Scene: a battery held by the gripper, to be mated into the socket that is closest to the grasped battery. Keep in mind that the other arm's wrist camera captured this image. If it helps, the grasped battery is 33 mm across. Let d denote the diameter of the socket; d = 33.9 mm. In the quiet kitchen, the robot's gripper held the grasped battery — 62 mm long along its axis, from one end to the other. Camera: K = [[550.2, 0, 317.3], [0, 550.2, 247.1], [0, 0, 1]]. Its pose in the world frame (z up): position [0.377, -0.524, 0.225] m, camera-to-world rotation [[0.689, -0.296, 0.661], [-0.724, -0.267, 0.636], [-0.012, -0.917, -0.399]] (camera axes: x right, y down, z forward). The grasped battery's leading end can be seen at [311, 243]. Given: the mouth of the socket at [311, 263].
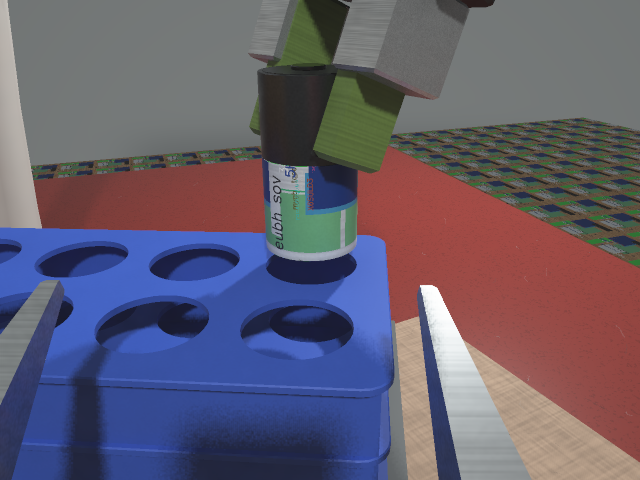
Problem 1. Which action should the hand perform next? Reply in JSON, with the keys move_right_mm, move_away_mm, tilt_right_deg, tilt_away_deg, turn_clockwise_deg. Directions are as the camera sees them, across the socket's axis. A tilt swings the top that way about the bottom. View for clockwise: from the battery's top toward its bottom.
{"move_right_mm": -0.3, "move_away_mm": -0.2, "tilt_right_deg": 0, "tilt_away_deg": 0, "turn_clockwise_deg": 0}

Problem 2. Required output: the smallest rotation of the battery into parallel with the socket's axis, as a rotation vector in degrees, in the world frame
[0, 0, 0]

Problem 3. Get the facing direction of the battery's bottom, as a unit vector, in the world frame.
[0.00, 0.00, -1.00]
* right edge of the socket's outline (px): [356, 262]
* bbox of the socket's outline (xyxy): [265, 245, 356, 284]
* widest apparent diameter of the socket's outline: 91 px
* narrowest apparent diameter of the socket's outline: 39 px
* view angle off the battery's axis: 67 deg
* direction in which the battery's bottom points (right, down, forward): [0.01, 0.92, 0.40]
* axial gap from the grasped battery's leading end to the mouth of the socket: 8.3 mm
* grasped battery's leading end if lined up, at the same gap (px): [310, 243]
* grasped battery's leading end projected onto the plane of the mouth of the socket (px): [311, 263]
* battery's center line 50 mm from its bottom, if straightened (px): [309, 103]
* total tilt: 0 deg
